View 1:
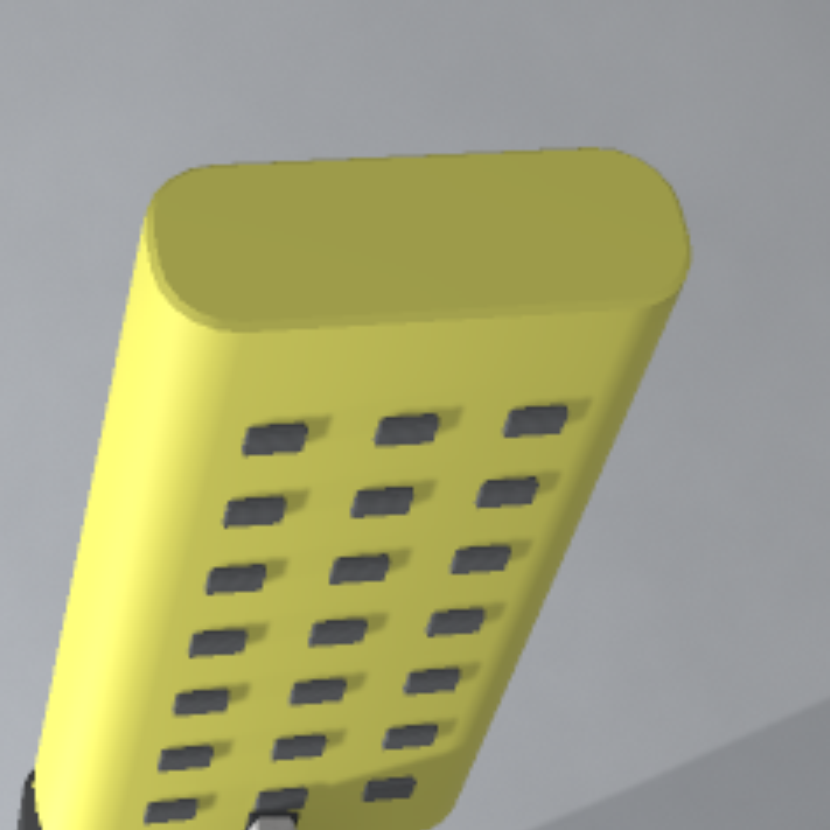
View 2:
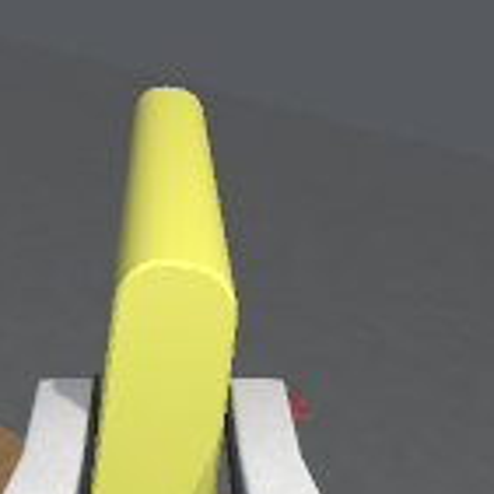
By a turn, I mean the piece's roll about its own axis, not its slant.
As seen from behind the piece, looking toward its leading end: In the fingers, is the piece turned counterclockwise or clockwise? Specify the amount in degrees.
clockwise, 7 deg
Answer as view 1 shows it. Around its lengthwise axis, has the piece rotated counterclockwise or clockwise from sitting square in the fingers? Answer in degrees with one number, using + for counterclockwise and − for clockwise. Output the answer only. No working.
7
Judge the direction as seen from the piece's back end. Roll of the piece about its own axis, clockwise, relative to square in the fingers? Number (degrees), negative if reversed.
7
